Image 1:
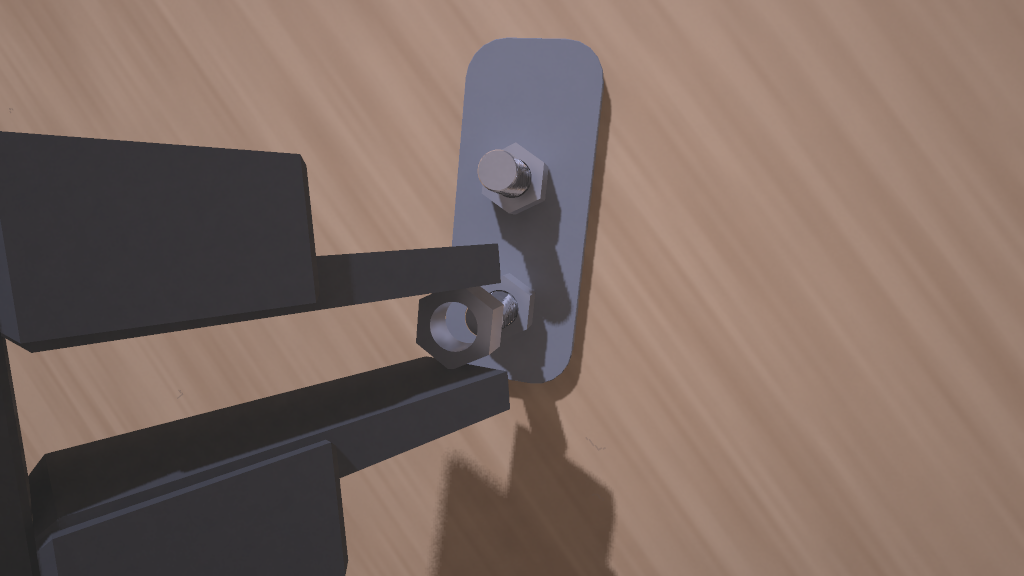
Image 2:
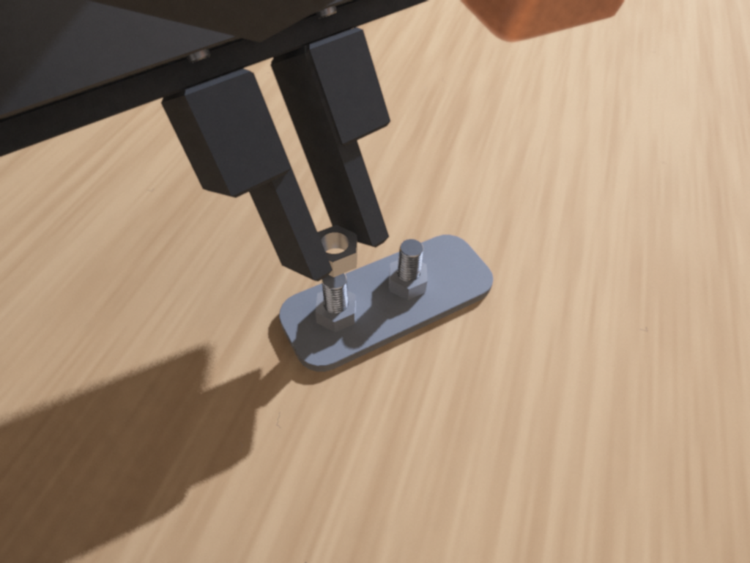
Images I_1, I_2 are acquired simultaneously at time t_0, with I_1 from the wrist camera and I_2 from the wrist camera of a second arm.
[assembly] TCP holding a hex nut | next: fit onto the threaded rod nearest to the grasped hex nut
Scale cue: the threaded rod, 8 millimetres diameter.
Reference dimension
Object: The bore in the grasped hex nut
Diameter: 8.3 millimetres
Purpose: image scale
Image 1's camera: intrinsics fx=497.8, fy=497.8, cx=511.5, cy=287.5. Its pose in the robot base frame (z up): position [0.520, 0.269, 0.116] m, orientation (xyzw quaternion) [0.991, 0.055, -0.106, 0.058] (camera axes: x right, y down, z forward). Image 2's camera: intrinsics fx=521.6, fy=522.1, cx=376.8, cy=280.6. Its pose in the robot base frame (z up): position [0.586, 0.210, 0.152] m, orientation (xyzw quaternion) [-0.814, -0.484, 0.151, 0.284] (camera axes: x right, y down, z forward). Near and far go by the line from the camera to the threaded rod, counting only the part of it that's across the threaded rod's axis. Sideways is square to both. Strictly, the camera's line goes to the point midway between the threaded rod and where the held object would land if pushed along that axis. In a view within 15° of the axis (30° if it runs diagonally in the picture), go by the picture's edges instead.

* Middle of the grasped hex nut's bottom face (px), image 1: (467, 319)
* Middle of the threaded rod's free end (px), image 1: (483, 318)
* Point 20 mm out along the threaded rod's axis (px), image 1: (448, 339)
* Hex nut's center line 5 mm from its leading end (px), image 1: (457, 324)
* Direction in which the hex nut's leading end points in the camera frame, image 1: [0.25, -0.11, 0.96]
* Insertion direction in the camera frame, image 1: [0.22, -0.10, 0.97]
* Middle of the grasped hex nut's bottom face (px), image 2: (335, 258)
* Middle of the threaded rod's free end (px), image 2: (334, 278)
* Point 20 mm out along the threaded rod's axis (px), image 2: (331, 235)
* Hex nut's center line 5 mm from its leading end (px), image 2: (334, 247)
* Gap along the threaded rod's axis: 0.0085 m
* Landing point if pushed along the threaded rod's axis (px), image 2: (336, 276)
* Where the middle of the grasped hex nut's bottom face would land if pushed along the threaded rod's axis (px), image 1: (480, 312)

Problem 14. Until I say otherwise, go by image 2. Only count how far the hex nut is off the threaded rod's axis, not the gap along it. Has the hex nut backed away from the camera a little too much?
Yes

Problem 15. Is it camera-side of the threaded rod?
No.

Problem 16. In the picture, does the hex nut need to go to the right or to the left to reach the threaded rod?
It needs to go to the left.

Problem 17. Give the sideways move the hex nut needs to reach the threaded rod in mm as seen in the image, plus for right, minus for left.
-0.7 mm
